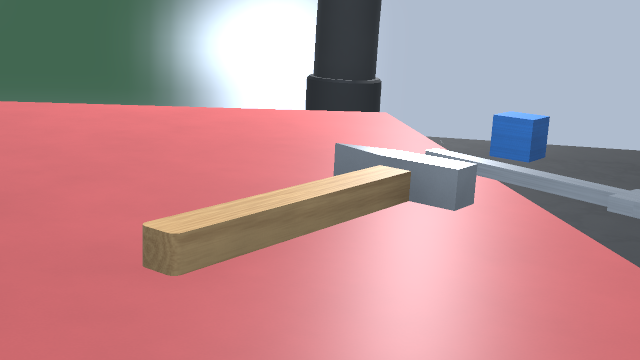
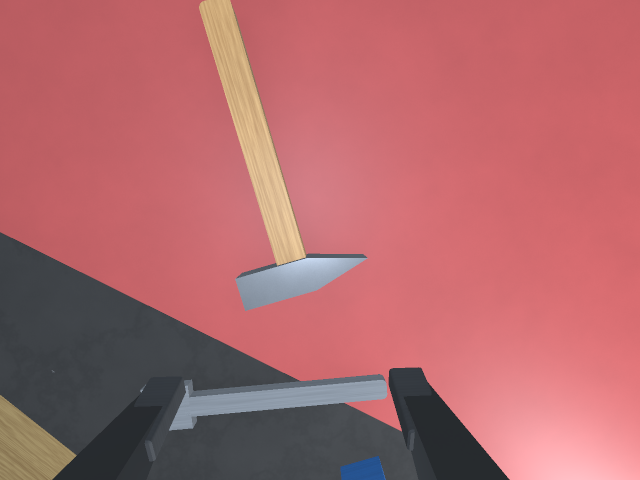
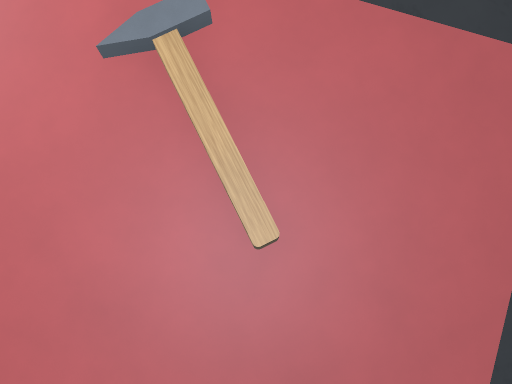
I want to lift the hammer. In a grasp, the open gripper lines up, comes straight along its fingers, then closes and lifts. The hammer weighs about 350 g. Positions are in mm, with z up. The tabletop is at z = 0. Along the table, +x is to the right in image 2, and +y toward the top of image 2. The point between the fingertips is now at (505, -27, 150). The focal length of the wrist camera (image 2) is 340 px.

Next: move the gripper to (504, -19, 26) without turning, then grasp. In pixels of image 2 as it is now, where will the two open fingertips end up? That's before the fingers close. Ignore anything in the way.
(251, 279) and (346, 276)

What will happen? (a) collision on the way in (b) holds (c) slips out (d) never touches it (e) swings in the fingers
d

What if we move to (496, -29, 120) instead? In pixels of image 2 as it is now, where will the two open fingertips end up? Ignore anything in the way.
(189, 349) and (348, 343)

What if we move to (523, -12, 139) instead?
(247, 322) and (431, 316)
